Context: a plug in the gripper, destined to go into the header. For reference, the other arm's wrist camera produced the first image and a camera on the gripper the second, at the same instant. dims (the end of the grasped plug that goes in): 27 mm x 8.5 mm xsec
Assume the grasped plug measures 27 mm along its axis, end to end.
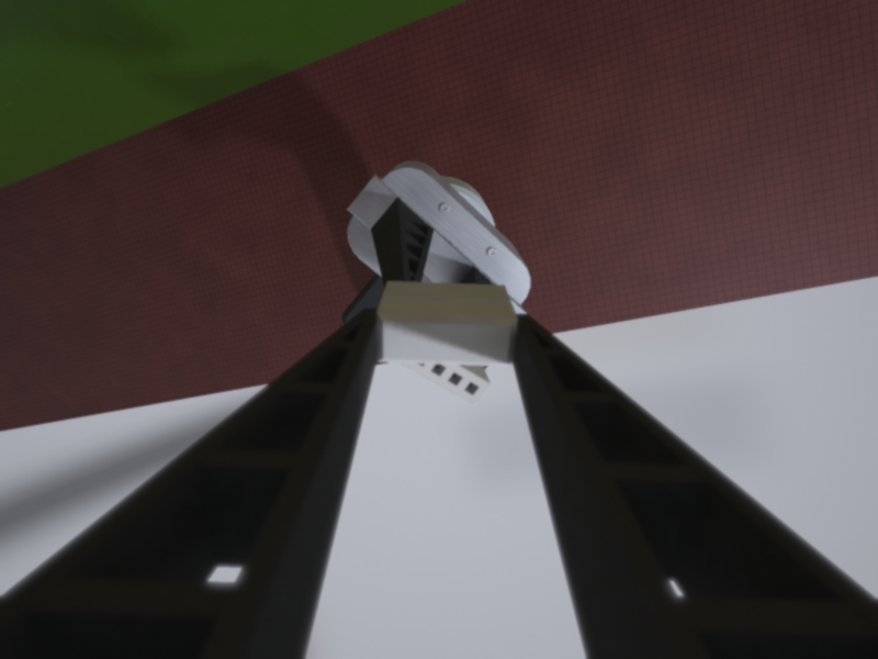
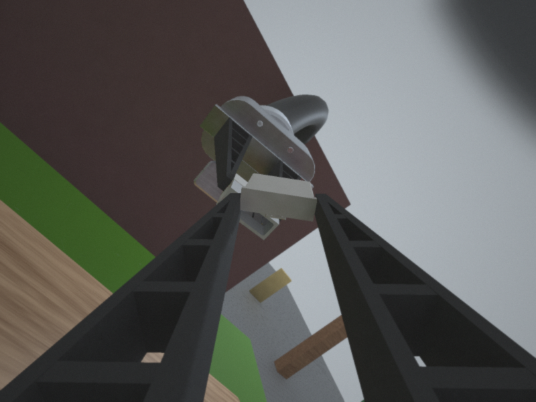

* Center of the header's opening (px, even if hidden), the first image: (445, 304)
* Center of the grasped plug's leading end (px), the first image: (446, 374)
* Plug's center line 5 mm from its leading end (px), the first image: (445, 366)
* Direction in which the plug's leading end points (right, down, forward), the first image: [0.10, 0.38, -0.92]
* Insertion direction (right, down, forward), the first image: [-0.01, 0.40, -0.92]
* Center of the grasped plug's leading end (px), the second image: (280, 186)
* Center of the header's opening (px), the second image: (248, 214)
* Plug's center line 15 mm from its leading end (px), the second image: (278, 195)
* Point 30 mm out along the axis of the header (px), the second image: (242, 246)
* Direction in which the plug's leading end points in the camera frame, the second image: [0.08, -0.31, 0.95]
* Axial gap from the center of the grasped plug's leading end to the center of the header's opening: 3.3 mm
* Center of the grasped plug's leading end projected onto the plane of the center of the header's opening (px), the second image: (280, 183)
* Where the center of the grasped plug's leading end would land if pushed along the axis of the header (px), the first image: (447, 379)
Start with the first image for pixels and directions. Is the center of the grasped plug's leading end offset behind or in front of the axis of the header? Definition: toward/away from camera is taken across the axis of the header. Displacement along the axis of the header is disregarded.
Behind
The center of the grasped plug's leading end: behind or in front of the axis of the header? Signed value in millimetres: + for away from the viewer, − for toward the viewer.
22.7
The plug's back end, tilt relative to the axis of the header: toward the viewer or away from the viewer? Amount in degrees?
1 degree away
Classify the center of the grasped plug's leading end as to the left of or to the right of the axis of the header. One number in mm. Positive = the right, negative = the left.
0.1
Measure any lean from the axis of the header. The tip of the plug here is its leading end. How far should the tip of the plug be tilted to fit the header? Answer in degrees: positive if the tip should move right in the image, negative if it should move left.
-6°
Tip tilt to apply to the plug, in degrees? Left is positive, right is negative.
+6°
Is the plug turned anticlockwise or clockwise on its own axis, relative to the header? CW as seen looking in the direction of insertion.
Anticlockwise
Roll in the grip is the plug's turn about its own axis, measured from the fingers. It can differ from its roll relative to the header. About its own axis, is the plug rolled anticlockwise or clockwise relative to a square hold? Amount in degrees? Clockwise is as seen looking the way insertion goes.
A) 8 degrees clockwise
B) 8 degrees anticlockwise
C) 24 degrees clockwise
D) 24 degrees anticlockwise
A
